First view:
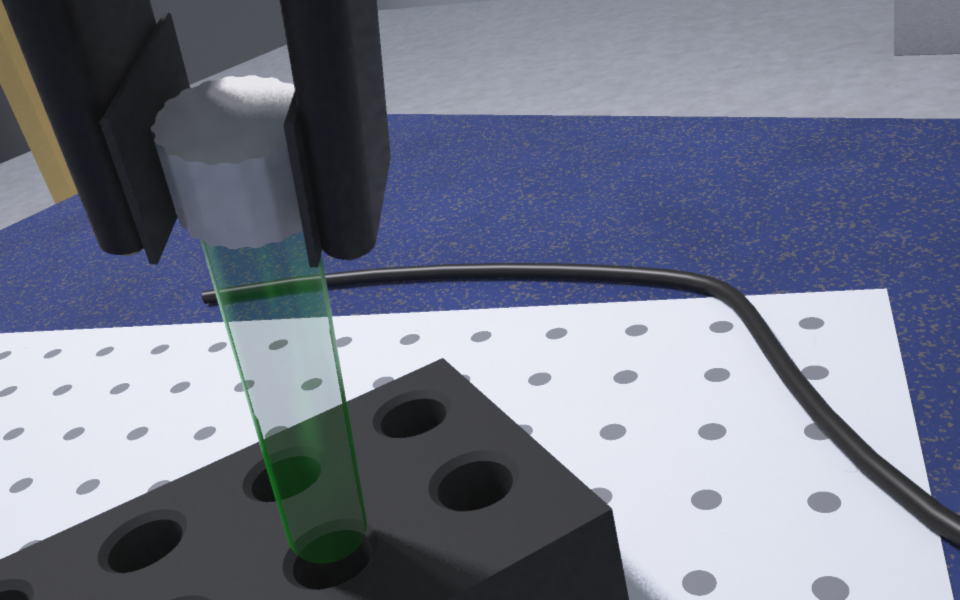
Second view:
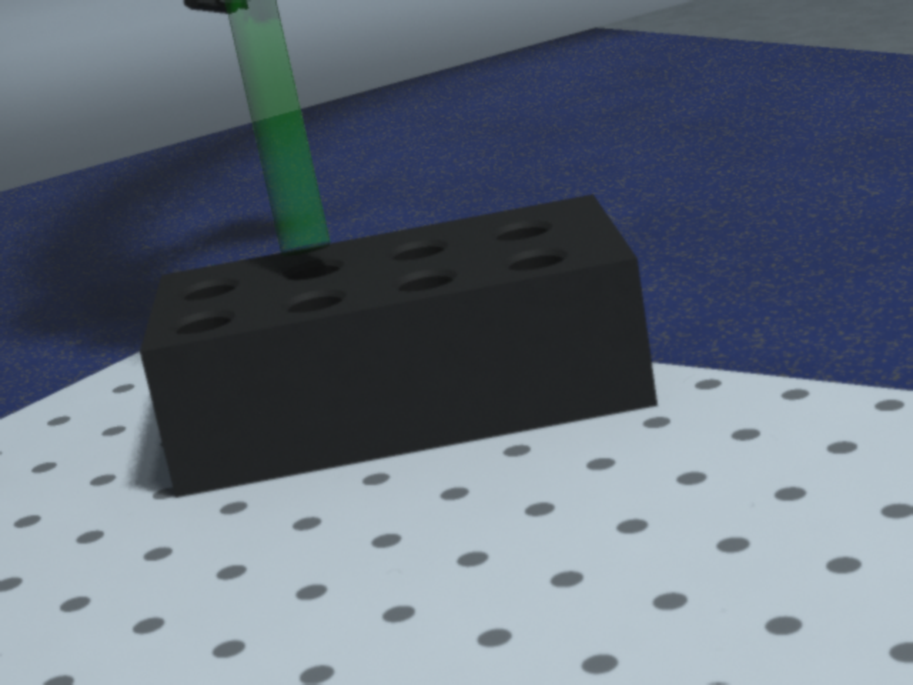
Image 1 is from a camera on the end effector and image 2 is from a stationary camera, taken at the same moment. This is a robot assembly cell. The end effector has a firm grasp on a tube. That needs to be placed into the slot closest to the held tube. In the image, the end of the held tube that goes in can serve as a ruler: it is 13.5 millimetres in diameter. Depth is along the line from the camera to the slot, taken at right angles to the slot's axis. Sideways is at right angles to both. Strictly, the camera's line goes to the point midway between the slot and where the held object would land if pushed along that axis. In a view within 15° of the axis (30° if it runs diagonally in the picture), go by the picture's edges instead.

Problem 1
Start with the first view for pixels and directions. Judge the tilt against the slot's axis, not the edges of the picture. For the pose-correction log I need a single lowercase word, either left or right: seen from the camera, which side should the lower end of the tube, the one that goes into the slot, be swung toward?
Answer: right

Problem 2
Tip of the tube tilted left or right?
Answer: Left

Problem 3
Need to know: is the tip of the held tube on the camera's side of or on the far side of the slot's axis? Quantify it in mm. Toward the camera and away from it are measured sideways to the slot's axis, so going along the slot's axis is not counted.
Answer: 0.6 mm to the camera's side

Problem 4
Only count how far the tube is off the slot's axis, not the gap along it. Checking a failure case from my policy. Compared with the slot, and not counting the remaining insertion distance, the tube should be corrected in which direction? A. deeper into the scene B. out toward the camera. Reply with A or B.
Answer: A

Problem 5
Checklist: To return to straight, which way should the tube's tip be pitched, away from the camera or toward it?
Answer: The tip should be pitched 20° toward the camera.
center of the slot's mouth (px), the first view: [330, 552]
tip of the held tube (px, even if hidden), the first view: [327, 530]
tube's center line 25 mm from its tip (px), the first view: [307, 442]
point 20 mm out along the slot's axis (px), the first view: [295, 461]
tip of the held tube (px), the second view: [306, 251]
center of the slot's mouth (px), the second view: [313, 269]
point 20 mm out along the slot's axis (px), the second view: [298, 198]
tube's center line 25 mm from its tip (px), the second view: [286, 160]
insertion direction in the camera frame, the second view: [0.17, 0.93, 0.33]
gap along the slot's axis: 5.2 mm
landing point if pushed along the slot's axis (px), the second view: [310, 269]
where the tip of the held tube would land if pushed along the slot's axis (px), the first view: [336, 552]

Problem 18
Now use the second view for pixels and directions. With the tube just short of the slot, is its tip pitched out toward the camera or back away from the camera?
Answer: Out toward the camera
